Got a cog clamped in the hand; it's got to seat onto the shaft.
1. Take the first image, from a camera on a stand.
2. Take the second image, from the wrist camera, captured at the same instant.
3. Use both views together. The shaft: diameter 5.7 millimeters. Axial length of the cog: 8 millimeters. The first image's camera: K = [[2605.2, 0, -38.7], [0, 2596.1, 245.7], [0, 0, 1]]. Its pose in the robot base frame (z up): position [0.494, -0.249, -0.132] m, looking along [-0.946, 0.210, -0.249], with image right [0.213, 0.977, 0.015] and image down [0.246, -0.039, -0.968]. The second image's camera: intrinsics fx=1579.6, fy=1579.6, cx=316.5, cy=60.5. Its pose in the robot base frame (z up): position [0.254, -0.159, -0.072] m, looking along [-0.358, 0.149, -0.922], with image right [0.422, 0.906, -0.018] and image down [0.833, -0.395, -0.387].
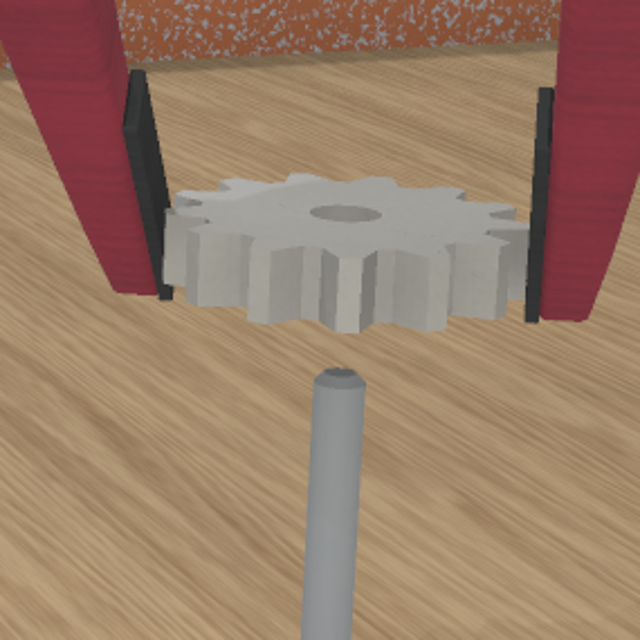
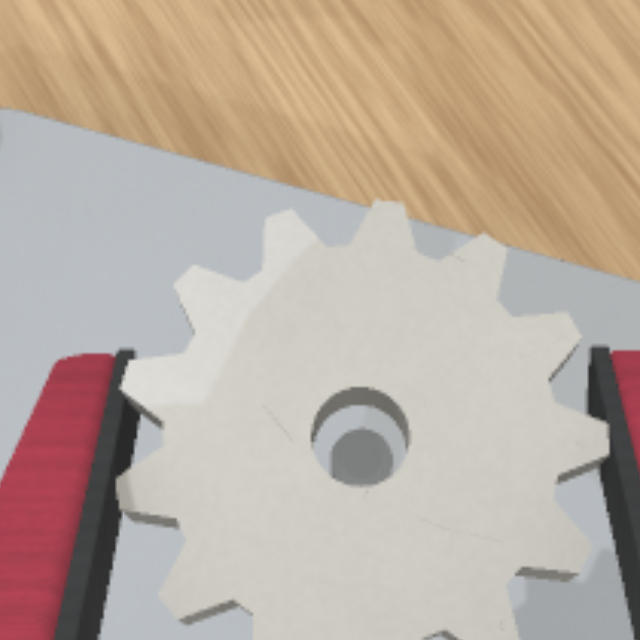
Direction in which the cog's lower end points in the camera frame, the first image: [-0.01, 0.97, 0.25]
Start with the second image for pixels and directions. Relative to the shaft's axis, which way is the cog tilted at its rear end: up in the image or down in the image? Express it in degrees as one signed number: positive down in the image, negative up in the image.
0
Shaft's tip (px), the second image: (361, 458)
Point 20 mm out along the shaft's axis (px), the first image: (349, 196)
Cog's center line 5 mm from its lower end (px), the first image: (344, 239)
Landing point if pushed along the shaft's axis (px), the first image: (337, 374)
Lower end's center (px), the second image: (359, 452)
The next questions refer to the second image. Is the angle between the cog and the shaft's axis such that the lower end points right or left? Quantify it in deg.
0°
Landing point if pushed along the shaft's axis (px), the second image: (358, 470)
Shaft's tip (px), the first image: (340, 372)
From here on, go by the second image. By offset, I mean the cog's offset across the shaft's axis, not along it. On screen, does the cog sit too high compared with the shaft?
No
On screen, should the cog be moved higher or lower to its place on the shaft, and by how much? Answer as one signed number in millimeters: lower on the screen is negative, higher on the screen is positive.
+1 mm
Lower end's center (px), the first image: (341, 283)
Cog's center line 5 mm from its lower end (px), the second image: (360, 442)
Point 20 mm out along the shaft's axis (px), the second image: (363, 419)
